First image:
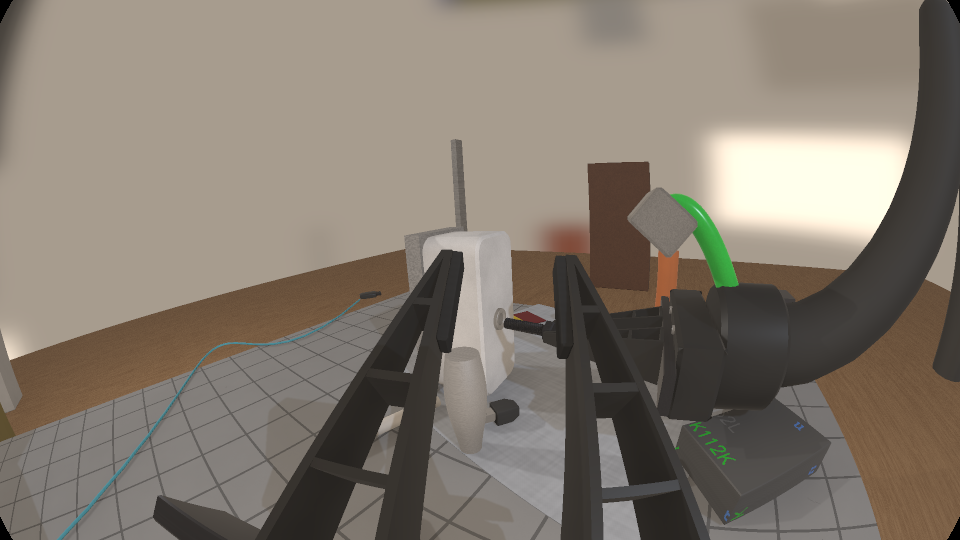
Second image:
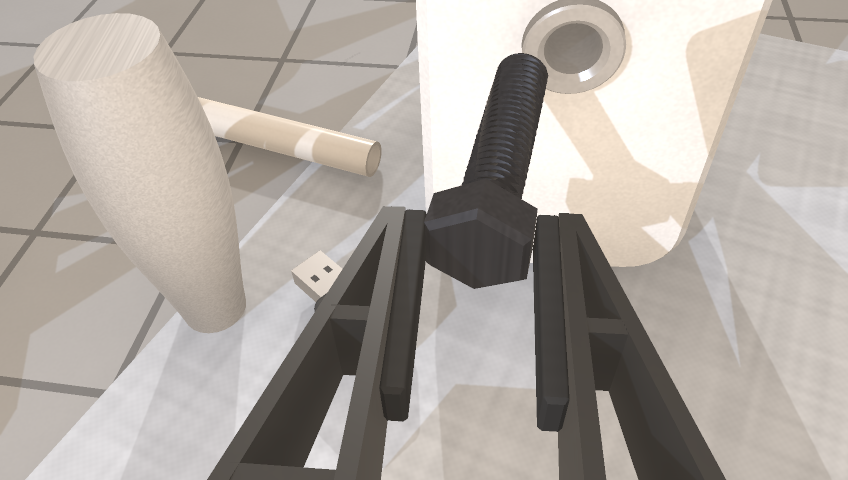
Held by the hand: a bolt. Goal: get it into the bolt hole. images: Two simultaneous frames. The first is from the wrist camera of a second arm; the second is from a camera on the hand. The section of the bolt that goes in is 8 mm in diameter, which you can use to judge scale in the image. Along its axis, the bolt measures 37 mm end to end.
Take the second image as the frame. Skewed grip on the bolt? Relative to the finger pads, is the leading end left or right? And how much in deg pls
9 degrees right
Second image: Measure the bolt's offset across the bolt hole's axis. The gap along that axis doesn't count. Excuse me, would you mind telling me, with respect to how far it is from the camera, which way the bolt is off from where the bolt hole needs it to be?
Too near the camera
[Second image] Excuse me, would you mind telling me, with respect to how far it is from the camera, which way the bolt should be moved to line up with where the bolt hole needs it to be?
Farther from the camera
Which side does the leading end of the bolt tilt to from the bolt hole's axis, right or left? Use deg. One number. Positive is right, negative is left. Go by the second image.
9
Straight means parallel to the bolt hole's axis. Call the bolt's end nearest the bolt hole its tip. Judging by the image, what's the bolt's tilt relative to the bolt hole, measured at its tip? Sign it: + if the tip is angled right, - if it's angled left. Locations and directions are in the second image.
9°
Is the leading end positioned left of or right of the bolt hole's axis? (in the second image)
left
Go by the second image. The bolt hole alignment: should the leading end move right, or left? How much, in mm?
8.0 mm right
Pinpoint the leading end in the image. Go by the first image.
x=506, y=323
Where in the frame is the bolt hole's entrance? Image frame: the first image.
x=501, y=319
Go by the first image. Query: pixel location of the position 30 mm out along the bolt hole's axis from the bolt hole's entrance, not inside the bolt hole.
x=540, y=323
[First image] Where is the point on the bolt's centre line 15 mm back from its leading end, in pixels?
x=525, y=326
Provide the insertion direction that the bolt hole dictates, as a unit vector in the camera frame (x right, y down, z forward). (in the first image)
[-0.88, -0.05, 0.48]
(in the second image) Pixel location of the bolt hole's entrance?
x=573, y=53
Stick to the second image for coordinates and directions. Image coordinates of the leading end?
x=522, y=74
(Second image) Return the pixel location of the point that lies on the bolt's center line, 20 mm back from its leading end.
x=499, y=161
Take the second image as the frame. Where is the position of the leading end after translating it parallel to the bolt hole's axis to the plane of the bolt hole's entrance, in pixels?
x=521, y=46
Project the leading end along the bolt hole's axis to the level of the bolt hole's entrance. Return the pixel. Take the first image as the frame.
x=496, y=321
